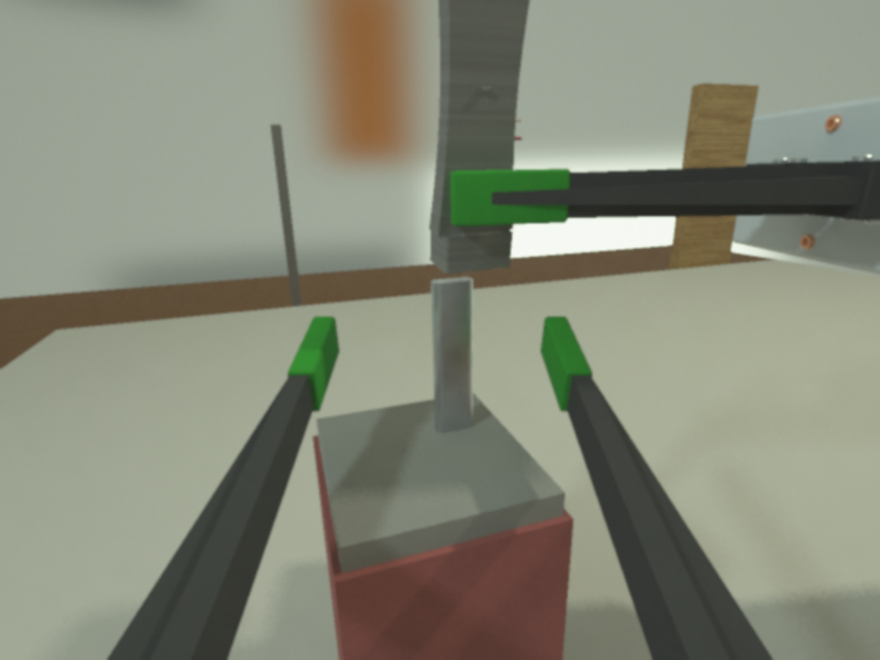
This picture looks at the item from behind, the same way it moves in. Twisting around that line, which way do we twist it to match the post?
Clockwise.

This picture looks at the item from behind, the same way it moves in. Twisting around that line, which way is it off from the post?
Counterclockwise.

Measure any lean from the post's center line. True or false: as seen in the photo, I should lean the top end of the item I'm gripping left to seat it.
True

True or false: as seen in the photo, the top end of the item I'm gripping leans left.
False

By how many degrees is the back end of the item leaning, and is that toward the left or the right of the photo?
3°, toward the right.

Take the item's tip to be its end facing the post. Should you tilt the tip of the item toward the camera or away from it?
toward

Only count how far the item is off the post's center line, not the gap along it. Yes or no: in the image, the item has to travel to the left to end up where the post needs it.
Yes

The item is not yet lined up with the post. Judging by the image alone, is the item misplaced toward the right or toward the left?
Toward the right

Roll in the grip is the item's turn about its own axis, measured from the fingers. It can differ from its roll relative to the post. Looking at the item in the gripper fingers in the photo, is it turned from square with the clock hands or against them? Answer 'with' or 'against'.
against

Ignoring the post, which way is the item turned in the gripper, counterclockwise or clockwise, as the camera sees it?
It's turned counterclockwise in the gripper.
